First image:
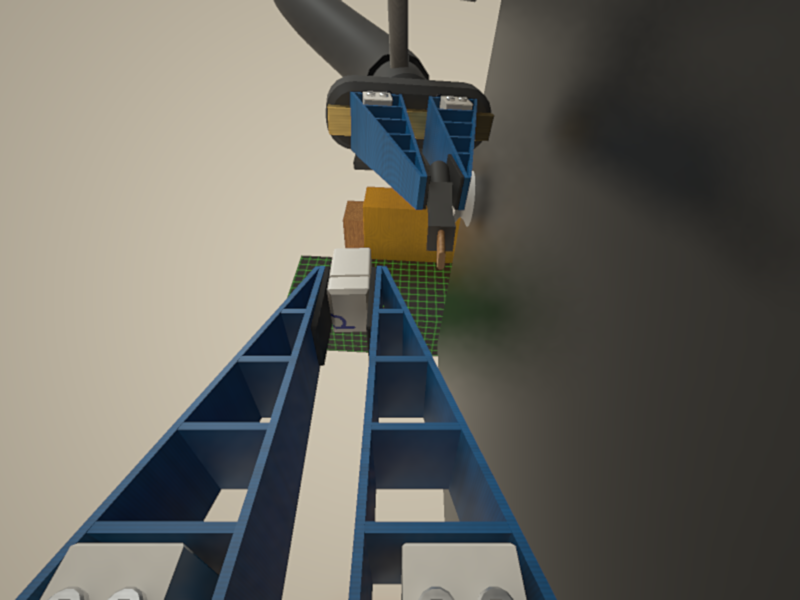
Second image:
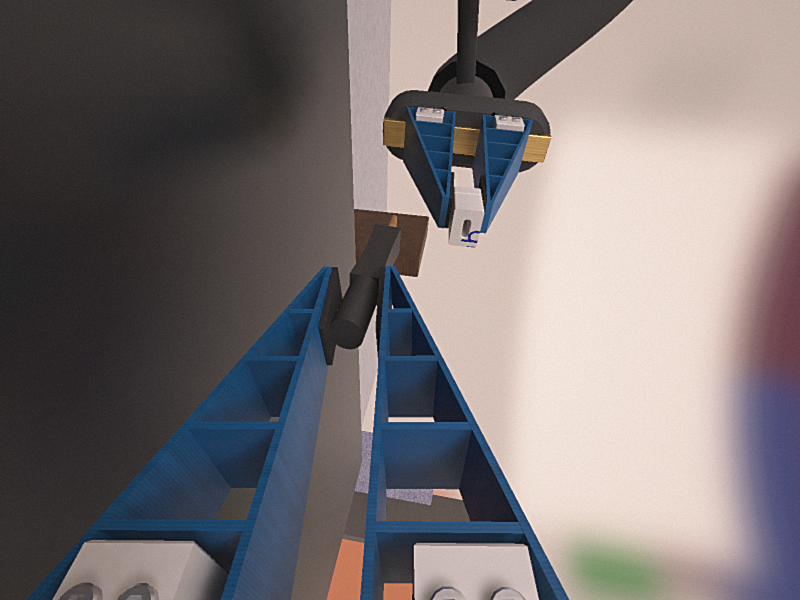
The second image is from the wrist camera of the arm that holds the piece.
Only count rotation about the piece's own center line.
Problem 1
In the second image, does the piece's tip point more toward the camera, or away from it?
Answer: Away

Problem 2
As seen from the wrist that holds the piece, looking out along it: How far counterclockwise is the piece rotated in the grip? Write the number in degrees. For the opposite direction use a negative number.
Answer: -5

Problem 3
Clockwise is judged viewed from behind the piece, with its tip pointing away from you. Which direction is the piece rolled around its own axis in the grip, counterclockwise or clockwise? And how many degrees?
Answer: 5° clockwise

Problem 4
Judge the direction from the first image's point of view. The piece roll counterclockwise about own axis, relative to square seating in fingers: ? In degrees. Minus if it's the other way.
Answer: 5

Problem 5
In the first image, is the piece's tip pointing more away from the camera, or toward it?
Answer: Toward
